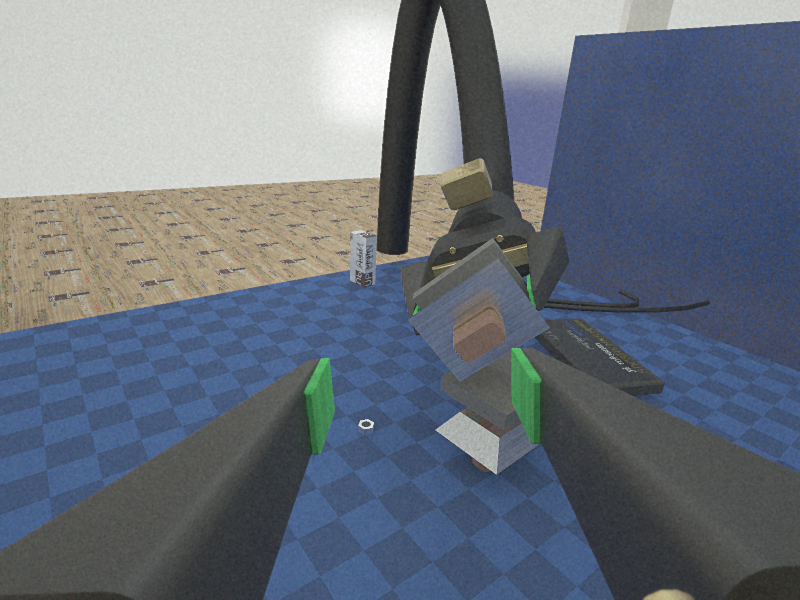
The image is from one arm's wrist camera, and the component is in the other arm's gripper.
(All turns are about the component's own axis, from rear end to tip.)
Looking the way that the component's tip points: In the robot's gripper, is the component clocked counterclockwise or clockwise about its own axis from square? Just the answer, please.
Clockwise
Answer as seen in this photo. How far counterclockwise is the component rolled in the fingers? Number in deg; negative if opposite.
20.0
